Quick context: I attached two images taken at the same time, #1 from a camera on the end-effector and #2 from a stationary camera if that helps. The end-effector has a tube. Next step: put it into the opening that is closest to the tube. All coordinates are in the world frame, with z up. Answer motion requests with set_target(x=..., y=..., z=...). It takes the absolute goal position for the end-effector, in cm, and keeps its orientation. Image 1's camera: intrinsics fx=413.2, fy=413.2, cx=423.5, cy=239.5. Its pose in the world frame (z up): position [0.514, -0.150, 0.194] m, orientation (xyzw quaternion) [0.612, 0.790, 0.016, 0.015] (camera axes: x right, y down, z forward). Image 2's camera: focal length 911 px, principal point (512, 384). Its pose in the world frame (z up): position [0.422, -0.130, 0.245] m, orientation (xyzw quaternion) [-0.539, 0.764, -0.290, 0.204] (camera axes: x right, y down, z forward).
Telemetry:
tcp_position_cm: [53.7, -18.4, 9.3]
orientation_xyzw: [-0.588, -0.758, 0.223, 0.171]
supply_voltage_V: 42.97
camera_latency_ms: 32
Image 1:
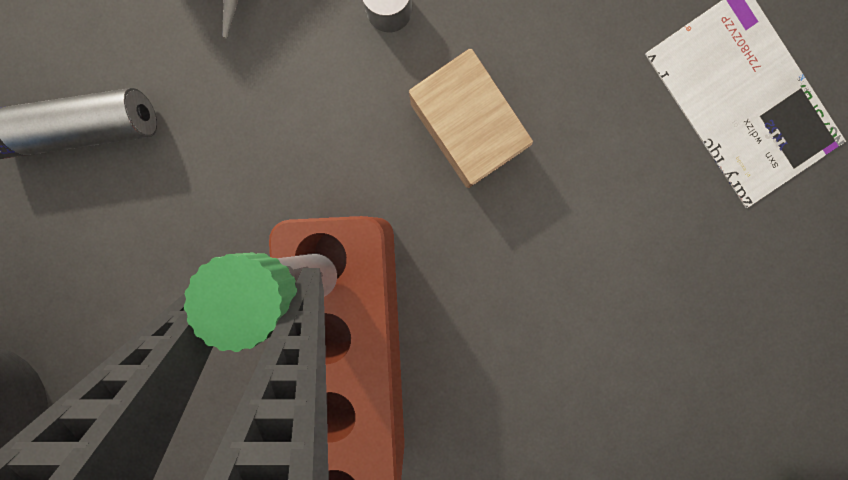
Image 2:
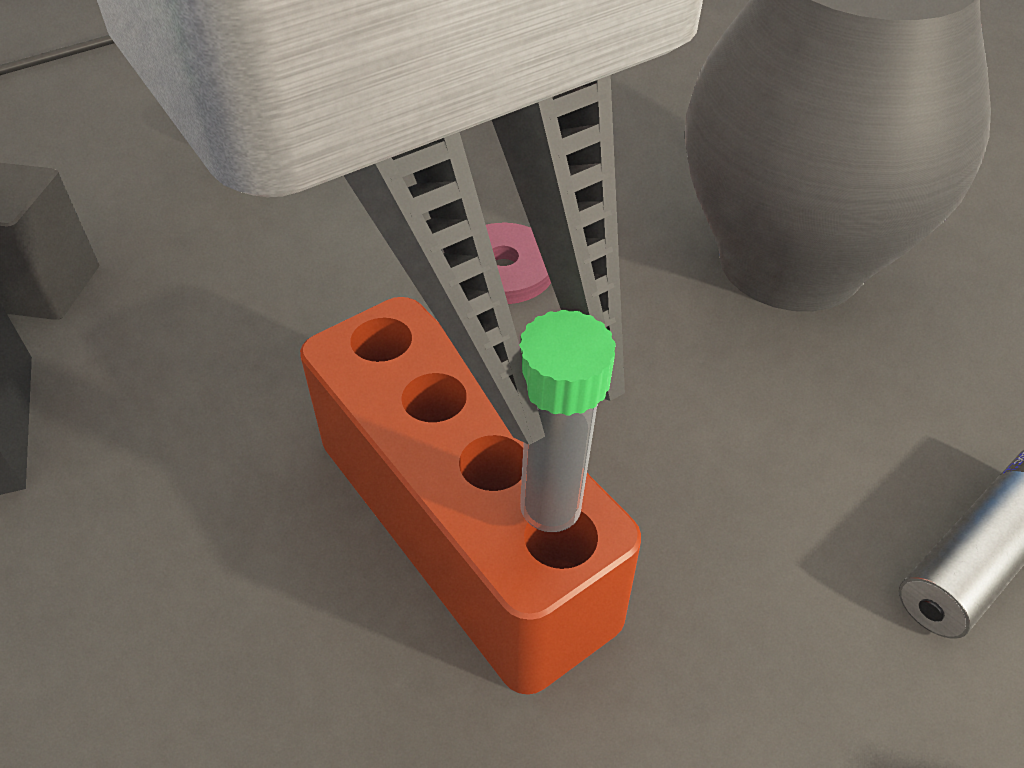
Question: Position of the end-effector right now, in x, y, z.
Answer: [53.7, -18.4, 9.3]
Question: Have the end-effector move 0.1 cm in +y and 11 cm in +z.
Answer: set_target(x=53.7, y=-18.3, z=20.3)
